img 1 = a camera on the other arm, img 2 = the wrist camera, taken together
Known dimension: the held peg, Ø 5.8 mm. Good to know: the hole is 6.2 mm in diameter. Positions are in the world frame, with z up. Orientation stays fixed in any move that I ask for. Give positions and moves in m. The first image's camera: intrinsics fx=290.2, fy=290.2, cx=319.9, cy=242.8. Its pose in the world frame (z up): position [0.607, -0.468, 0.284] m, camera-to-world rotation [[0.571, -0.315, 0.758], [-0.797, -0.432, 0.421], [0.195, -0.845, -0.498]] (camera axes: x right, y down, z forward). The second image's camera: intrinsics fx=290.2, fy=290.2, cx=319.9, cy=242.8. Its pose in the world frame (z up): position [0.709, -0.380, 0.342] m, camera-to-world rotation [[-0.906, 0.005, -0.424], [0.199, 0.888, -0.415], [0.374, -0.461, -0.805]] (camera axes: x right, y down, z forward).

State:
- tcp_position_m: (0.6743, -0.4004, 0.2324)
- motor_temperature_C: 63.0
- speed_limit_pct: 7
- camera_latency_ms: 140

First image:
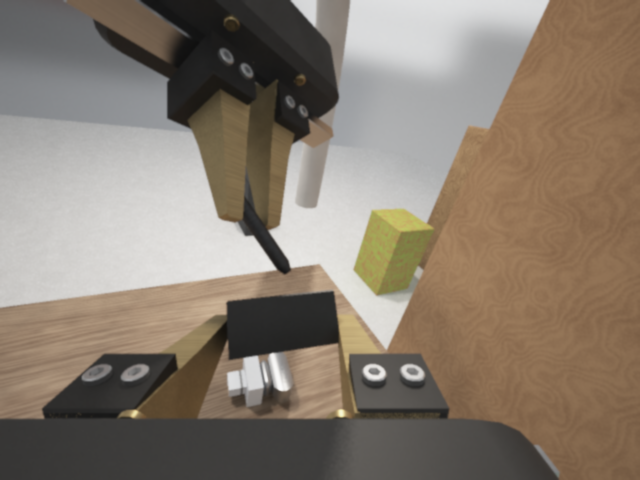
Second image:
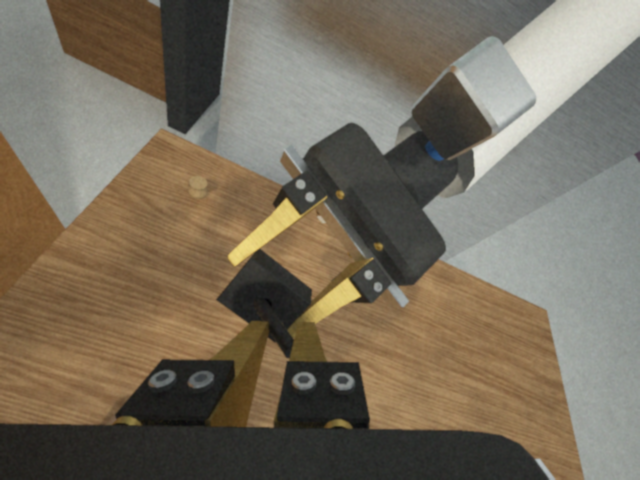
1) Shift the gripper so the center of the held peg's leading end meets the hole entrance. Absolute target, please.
(0.6684, -0.4008, 0.2229)

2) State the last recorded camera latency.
140 ms

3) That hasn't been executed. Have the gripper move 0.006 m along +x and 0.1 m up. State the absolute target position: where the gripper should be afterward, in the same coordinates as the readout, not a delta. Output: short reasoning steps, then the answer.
Now at (0.6743, -0.4004, 0.2324)
Move by (0.0060, 0.0000, 0.1000)
x: 0.6743 + 0.0060 = 0.6803
y: -0.4004 + 0.0000 = -0.4004
z: 0.2324 + 0.1000 = 0.3324
=> (0.6803, -0.4004, 0.3324)
